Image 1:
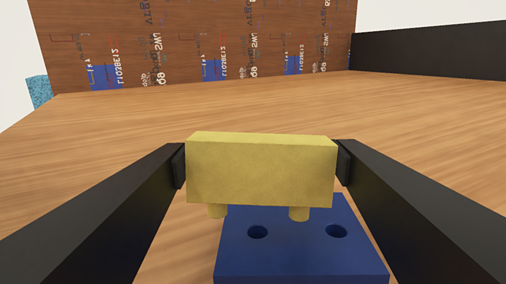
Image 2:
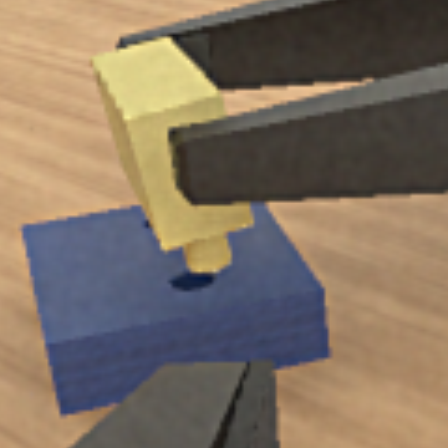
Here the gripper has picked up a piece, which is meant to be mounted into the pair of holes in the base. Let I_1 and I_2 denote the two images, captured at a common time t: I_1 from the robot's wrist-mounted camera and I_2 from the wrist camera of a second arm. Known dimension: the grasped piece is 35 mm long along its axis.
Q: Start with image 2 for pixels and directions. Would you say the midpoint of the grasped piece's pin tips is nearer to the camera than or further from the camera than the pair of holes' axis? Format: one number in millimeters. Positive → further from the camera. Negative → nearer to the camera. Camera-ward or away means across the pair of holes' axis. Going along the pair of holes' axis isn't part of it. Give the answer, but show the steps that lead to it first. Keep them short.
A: Image 2: lower end at [194, 236], pair of holes at [176, 248]
Image 1: lower end at [257, 215], pair of holes at [296, 230]
Let g be the gap along the axis, d the offset away from image 2's camera, and s the offset to the right in image 2
s ≈ 4.1 mm
In image 2 it looks 2.0 mm out along the axis: 0.92 g + 0.4 d = 2.0
In image 1 it looks -16.9 mm across the axis (right is positive): 1.0 d + 0.03 s = -16.9
Solving: g = 9.6 mm, d = -17.0 mm
Final answer: -17.0

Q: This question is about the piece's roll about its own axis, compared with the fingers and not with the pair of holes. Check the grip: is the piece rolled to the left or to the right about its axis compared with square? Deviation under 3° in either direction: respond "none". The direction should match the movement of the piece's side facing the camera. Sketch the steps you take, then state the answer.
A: Across its lower end, its midline runs from [174, 242] to [213, 230]
Square in the fingers, that would run from [174, 242] to [213, 230]
So it's rolled about 0°
Final answer: none

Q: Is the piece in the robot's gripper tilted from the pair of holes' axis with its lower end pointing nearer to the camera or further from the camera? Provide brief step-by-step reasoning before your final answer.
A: If it were straight, the piece would be seen about 67° from end-on
It's seen about 70° from end-on
Its rear end leans 70 - 67 = 3° further from the camera, so its lower end points nearer to the camera
Final answer: Nearer

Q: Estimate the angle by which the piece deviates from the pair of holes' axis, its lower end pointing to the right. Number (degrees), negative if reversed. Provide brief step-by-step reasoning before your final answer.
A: Lower end at [194, 236]
30 mm back along its center line: [156, 99]
If it were straight, that would be at [174, 97]
The difference has a component of 18.1 px to the left
At about 5.09 px/mm, that's 18.1 / 5.09 = 3.6 mm
Its rear end leans asin(3.6 / 30) = 7° that way, so its lower end points to the right
Final answer: 7

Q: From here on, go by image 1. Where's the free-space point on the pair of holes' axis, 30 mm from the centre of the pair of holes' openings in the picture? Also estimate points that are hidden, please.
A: [298, 171]

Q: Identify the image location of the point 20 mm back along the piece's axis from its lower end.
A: [259, 172]

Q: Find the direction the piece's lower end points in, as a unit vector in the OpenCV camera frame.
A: [-0.03, 0.98, 0.21]

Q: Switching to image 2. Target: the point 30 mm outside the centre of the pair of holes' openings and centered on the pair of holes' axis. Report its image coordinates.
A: [157, 120]

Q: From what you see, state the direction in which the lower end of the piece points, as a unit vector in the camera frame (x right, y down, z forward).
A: [0.19, 0.87, 0.45]

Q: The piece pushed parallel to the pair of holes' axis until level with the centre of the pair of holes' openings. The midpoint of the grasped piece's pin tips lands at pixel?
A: [200, 277]

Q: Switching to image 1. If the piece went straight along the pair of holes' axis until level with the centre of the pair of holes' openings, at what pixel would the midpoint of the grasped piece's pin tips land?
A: [258, 233]
